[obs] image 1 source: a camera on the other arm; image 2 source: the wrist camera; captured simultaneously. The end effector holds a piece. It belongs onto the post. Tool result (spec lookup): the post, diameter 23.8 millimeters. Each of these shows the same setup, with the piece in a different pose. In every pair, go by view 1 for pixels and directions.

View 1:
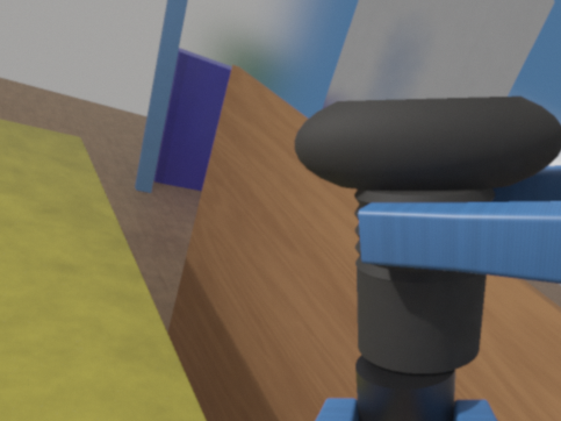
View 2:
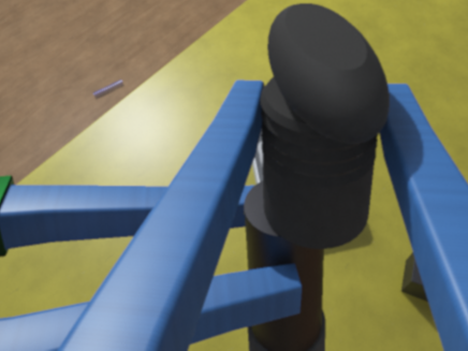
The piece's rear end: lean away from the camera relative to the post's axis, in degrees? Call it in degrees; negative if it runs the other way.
0

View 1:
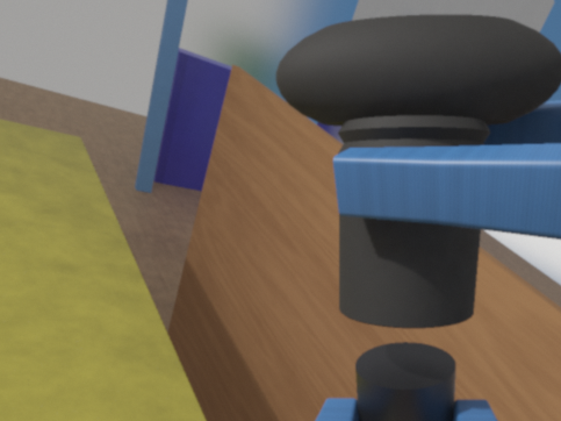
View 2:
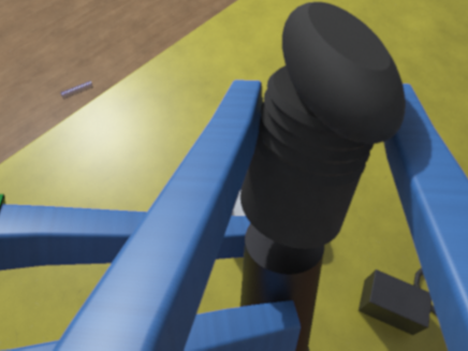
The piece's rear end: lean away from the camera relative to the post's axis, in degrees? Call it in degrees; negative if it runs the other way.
8
